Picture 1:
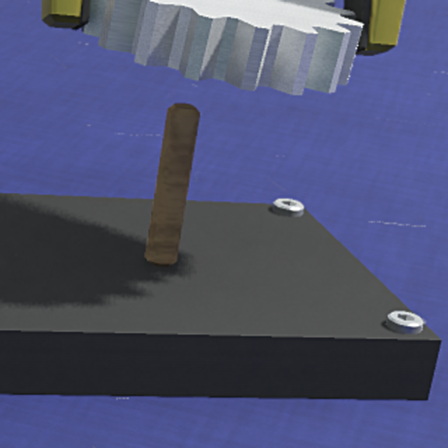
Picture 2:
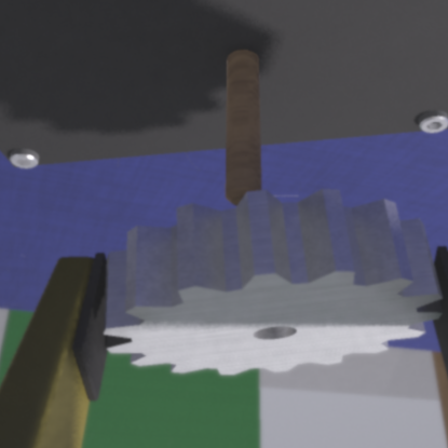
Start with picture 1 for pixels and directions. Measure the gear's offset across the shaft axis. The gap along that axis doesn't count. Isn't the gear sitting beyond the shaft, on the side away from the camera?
Yes
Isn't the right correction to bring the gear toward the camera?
Yes
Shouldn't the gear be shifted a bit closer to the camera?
Yes
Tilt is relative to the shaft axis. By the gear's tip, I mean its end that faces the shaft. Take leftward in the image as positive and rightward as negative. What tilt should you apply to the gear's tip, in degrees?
-4°
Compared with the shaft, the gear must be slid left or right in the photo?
Left
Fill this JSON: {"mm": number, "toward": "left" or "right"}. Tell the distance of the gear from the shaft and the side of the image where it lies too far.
{"mm": 3.8, "toward": "right"}
